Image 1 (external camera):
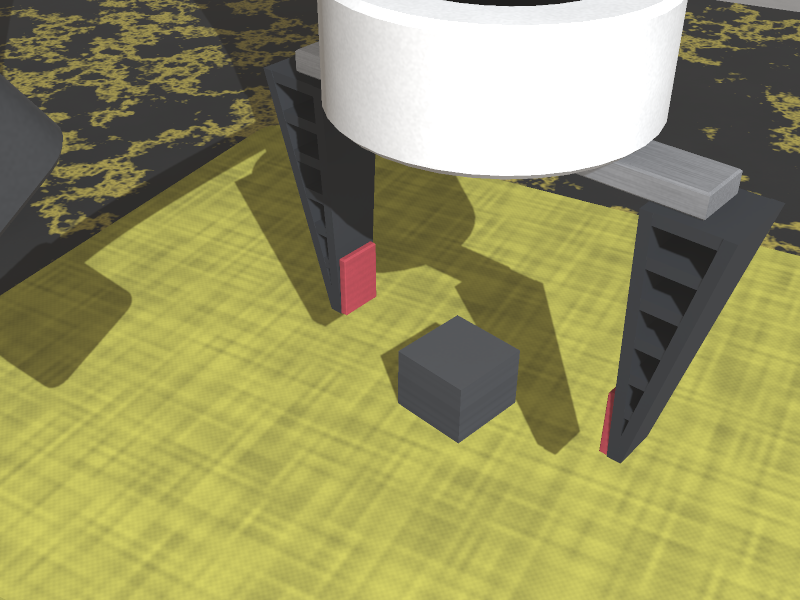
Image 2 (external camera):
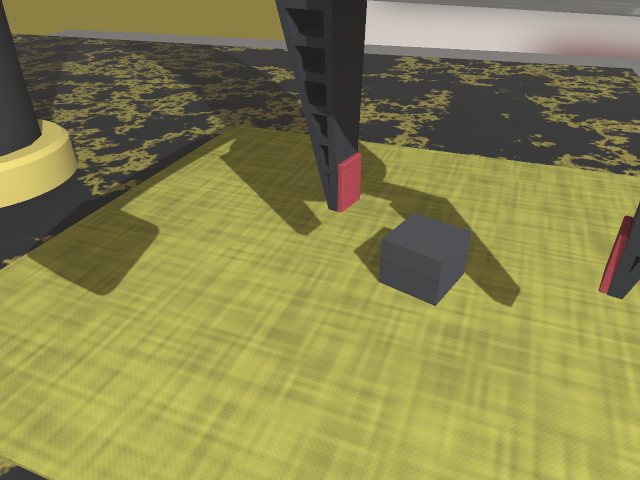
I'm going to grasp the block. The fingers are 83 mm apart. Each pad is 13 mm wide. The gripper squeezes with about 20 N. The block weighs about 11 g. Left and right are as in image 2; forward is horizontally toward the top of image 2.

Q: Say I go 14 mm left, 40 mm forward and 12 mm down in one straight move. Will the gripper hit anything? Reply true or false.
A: false
